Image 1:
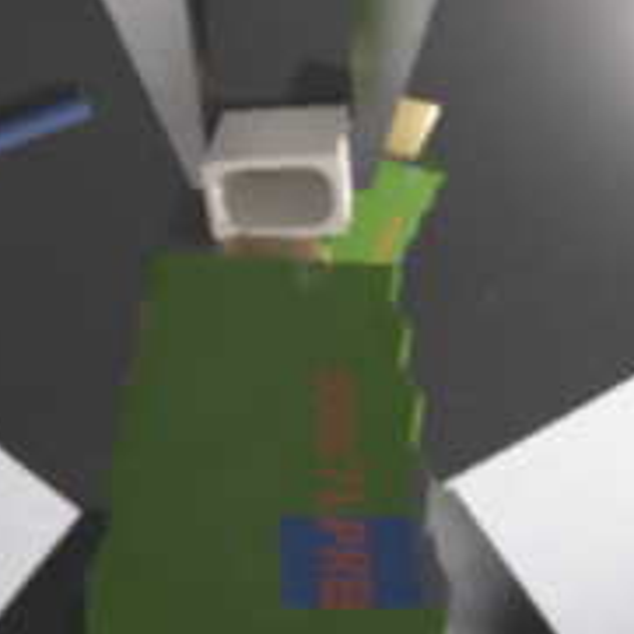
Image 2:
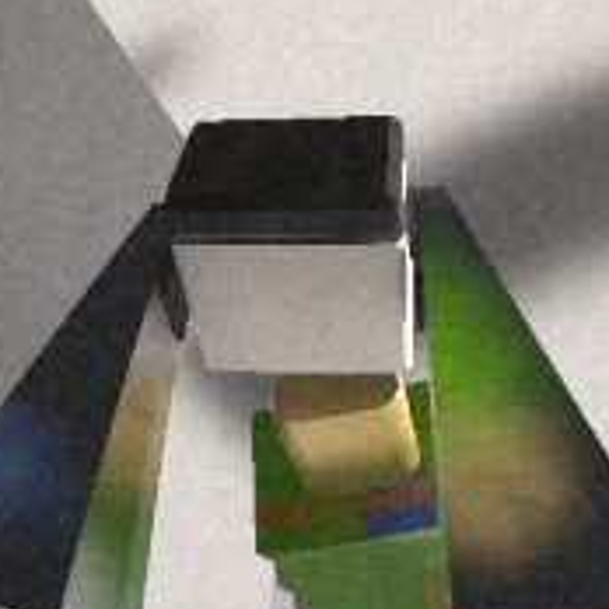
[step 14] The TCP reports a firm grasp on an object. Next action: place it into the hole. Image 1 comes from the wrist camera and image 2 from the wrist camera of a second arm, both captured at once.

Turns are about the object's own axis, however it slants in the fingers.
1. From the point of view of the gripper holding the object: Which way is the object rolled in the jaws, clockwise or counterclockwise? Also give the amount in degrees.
clockwise, 9°
